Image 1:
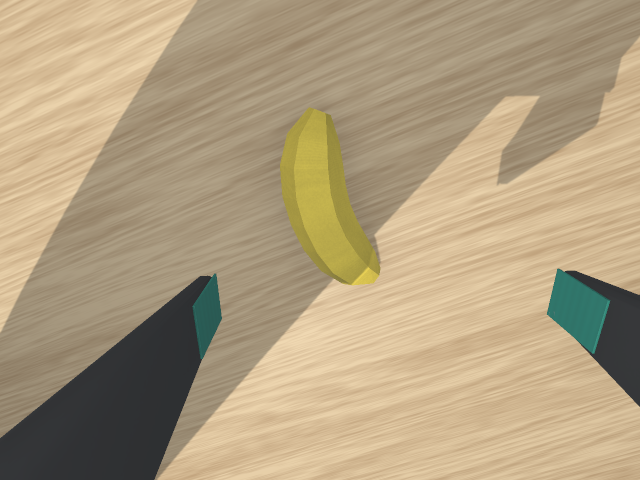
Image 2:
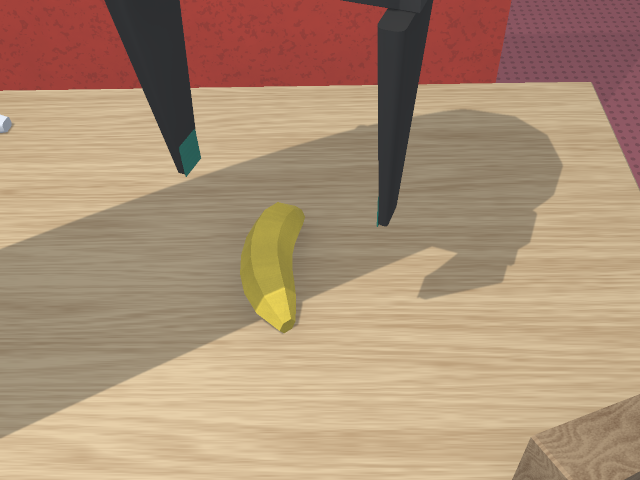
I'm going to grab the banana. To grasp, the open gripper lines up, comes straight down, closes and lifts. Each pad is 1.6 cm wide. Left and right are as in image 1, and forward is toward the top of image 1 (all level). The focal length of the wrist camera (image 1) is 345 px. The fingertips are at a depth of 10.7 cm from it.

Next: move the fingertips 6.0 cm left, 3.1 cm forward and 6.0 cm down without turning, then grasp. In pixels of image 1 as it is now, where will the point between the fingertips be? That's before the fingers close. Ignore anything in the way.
[230, 167]

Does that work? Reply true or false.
false

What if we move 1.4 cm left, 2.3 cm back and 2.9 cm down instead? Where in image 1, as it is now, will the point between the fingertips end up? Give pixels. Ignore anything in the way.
[335, 309]

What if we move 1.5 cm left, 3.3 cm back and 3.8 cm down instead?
[331, 320]

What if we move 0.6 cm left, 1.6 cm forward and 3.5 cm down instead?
[356, 214]

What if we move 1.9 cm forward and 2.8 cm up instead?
[414, 277]

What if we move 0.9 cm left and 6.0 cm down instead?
[343, 233]

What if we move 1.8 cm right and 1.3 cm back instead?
[438, 331]

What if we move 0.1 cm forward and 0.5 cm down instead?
[384, 282]
